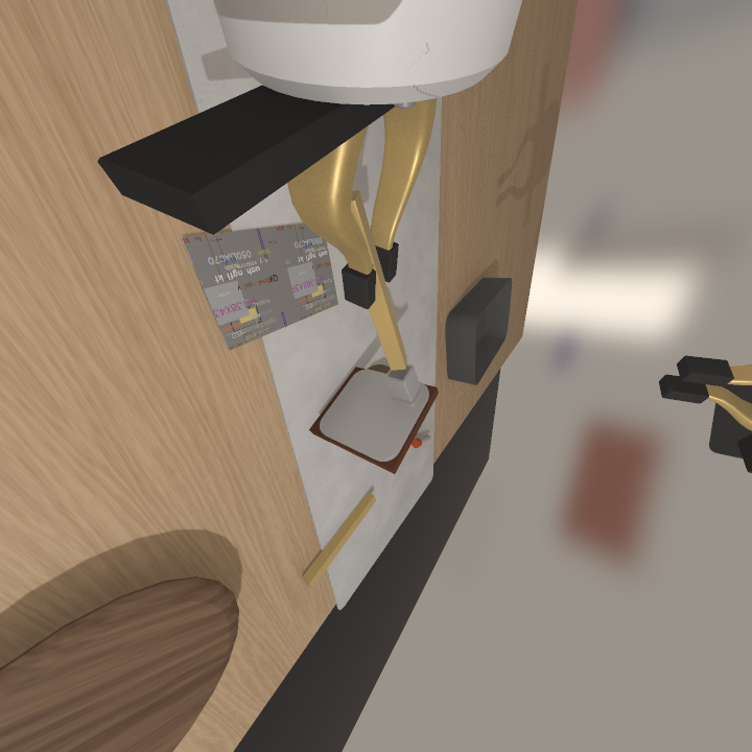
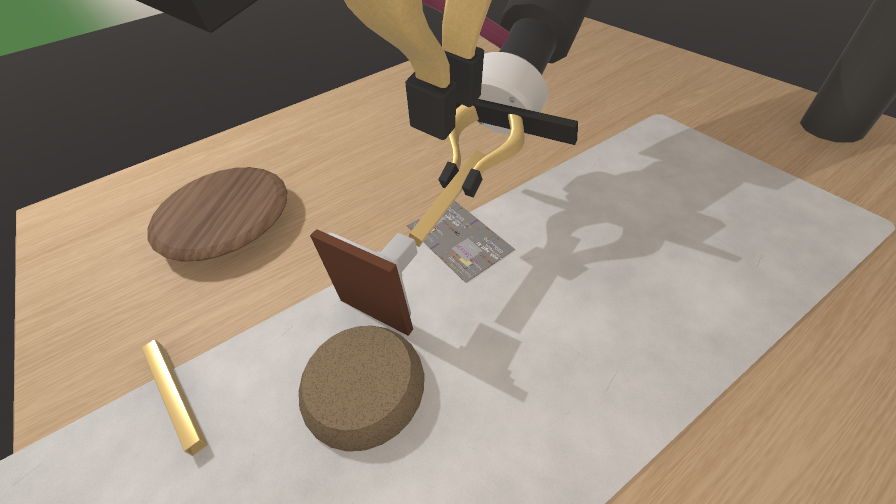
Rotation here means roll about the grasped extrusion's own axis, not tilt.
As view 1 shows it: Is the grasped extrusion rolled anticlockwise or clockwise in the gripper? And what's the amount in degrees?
Anticlockwise, 24°
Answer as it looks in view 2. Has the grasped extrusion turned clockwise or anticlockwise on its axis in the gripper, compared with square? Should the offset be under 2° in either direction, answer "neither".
Clockwise
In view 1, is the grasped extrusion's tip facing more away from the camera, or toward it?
Away
